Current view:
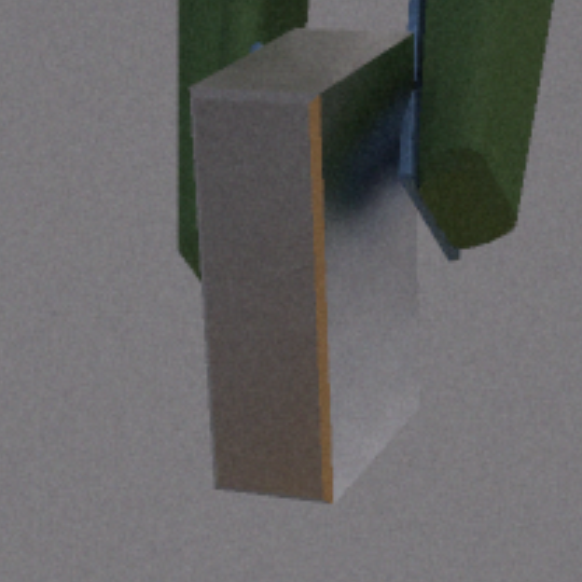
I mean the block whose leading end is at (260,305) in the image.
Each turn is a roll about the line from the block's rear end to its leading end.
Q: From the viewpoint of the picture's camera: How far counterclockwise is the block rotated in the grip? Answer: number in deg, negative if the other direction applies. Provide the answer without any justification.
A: -19
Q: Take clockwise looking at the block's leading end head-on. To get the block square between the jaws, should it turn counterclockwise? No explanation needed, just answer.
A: Yes
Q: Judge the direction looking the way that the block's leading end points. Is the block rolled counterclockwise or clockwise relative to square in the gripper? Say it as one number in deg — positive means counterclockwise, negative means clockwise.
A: +19
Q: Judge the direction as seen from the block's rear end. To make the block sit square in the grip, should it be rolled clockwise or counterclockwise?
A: Clockwise
